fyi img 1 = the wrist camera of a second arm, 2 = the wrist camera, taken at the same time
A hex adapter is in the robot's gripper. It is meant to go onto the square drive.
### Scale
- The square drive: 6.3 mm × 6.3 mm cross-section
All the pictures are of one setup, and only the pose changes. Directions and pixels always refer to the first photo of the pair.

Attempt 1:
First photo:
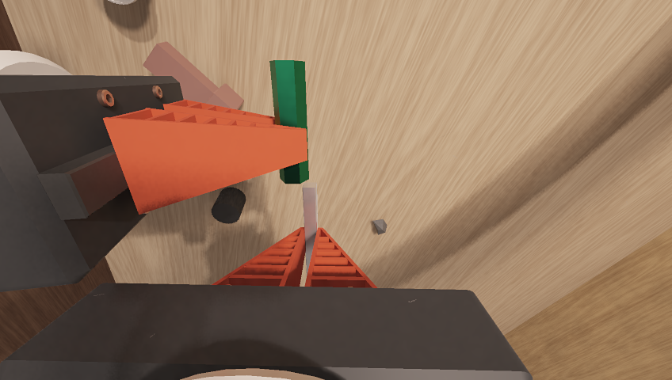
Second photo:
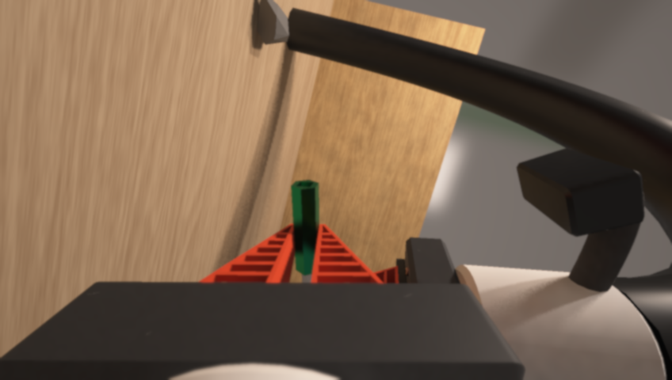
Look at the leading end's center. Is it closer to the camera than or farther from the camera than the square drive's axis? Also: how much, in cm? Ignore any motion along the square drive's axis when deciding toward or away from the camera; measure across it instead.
Closer, 0.1 cm

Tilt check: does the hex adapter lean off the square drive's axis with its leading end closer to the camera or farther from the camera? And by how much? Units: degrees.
0 degrees
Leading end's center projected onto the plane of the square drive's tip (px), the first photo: (295, 186)
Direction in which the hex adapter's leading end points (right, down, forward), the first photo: [-0.01, 0.91, 0.43]

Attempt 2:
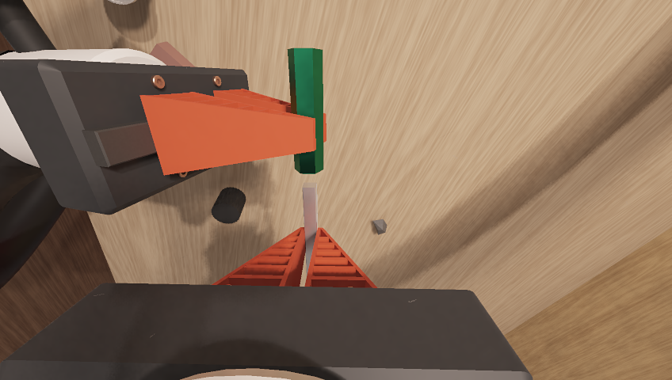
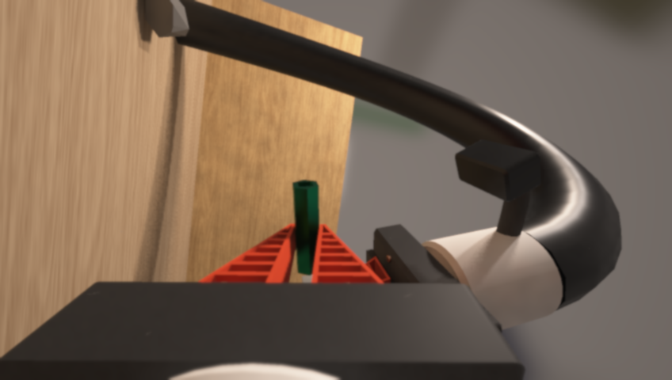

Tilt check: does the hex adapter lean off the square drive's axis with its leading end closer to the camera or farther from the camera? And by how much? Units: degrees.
0 degrees
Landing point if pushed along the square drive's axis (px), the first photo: (309, 184)
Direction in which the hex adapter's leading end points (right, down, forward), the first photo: [-0.01, 0.90, 0.43]

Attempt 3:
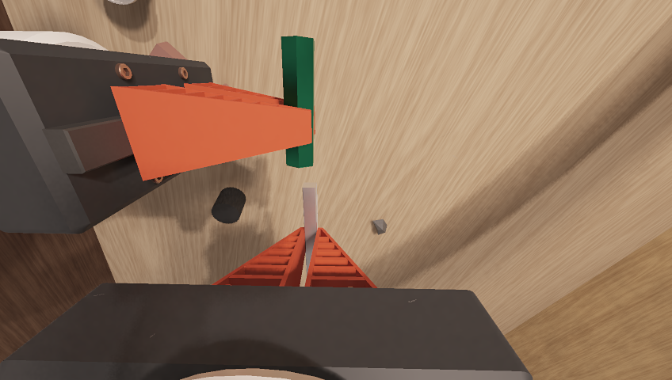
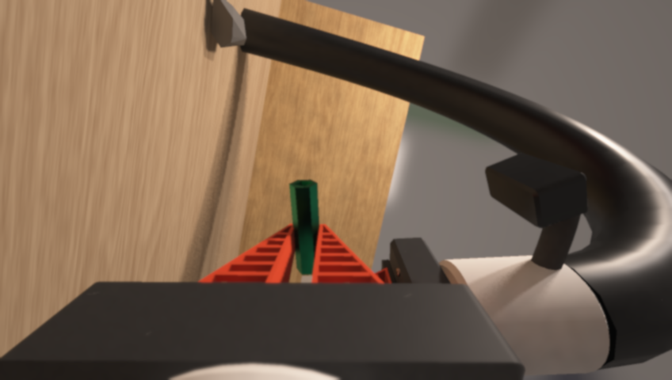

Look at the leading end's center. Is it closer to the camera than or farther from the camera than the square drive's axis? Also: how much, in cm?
Closer, 0.1 cm

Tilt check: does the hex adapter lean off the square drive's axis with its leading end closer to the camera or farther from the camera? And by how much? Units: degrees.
Closer, 2 degrees
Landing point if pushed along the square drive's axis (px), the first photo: (301, 186)
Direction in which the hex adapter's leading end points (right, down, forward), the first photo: [-0.04, 0.92, 0.40]

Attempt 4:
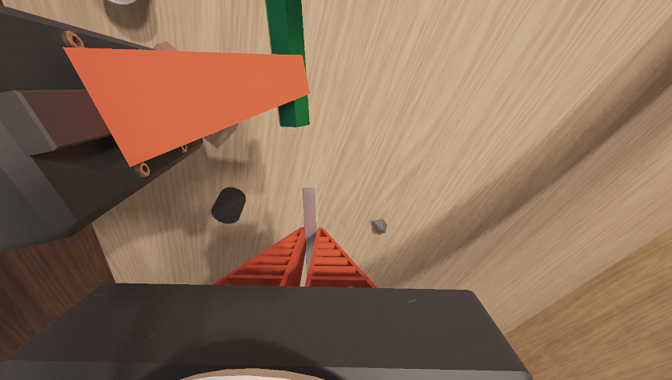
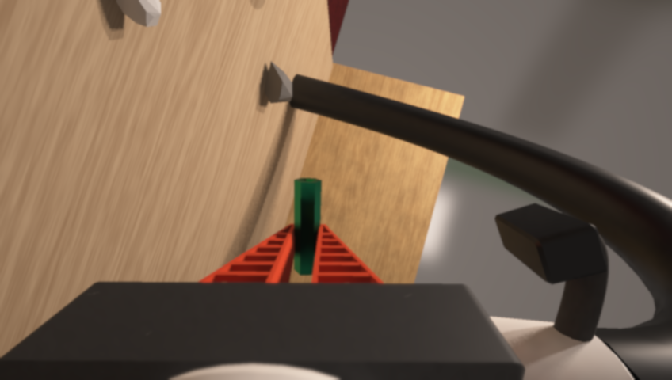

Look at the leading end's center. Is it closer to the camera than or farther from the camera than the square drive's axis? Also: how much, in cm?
Closer, 0.4 cm

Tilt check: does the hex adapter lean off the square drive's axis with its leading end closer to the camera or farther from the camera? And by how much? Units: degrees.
0 degrees
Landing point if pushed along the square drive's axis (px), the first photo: (298, 188)
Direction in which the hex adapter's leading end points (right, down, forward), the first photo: [0.03, 0.91, 0.42]

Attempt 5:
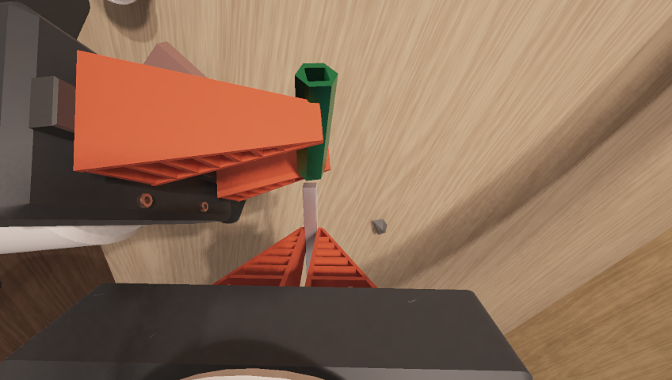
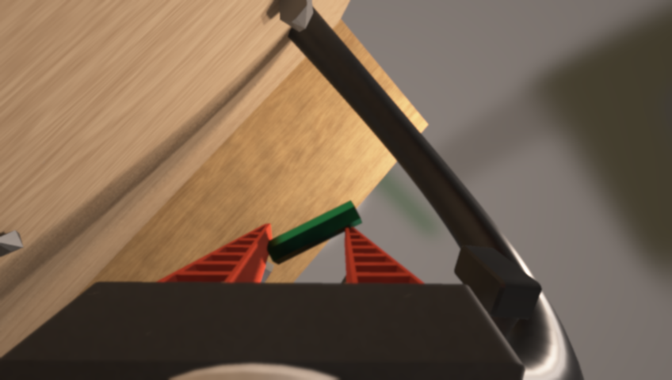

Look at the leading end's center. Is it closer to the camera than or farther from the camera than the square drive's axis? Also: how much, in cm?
Farther, 0.1 cm

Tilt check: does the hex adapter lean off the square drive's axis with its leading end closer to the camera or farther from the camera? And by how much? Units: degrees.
Farther, 33 degrees
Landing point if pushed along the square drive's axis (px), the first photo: (311, 184)
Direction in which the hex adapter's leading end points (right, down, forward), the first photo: [-0.11, 0.53, 0.84]

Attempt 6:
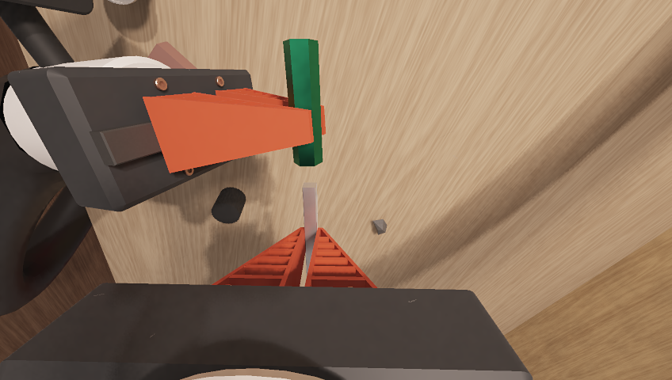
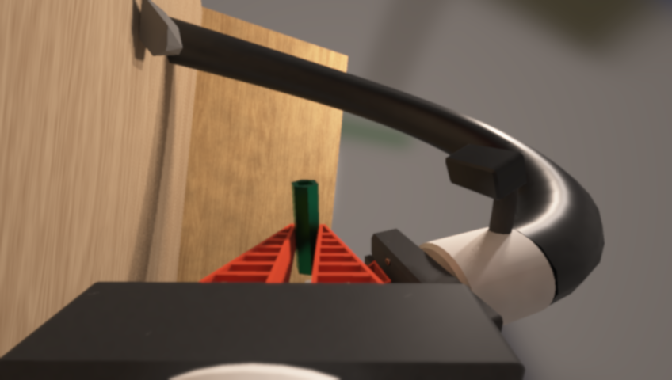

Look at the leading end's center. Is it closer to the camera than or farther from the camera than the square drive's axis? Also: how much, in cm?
Farther, 0.1 cm

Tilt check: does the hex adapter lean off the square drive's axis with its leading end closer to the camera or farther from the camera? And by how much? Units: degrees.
0 degrees
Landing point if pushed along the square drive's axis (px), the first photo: (309, 183)
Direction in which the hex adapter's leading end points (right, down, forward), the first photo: [0.02, 0.91, 0.42]
